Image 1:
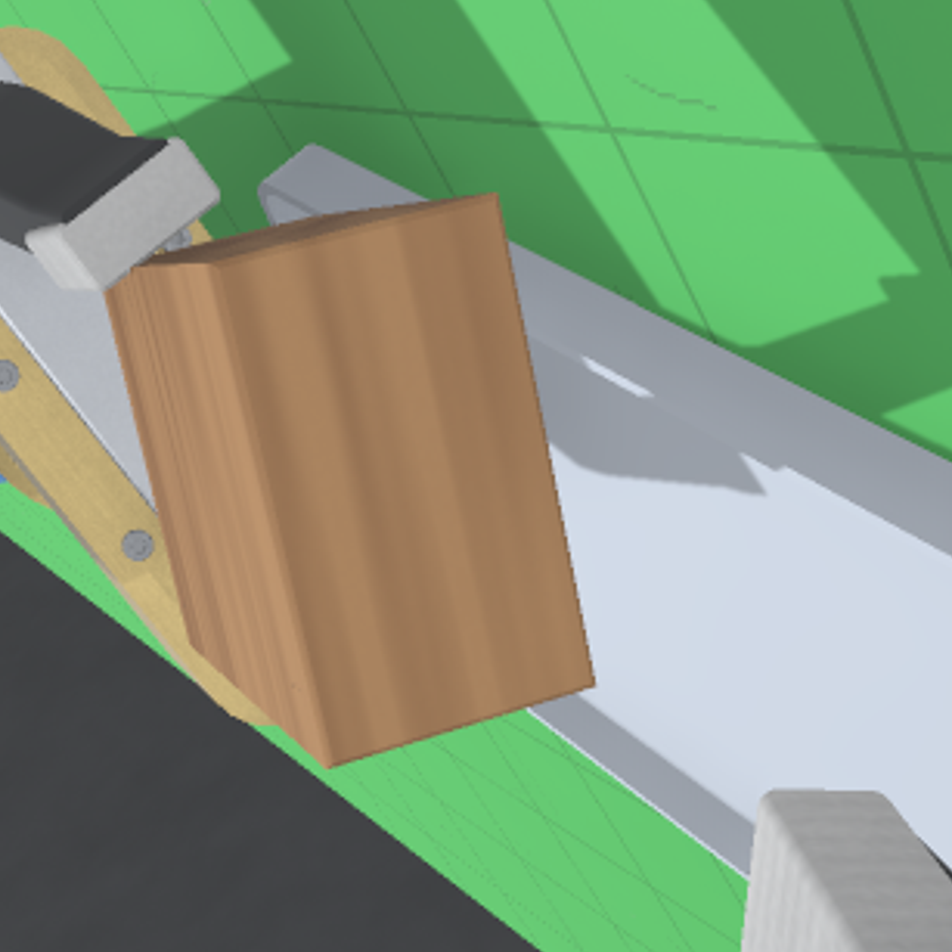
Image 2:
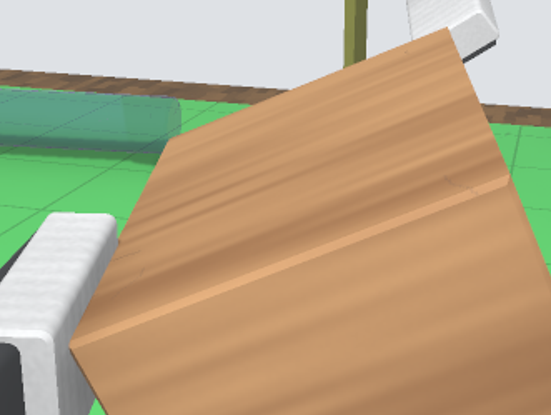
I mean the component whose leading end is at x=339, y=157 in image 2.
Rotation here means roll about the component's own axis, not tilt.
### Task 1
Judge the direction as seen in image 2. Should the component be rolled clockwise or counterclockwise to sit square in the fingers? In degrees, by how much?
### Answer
24.1° clockwise
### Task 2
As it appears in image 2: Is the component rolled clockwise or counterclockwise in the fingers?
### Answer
Counterclockwise
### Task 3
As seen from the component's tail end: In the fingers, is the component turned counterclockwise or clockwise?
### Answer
Counterclockwise
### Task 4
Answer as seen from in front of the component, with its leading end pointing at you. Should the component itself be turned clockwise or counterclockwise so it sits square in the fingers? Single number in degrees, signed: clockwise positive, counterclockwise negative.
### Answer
-24.1
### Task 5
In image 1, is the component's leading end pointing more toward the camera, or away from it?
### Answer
Toward
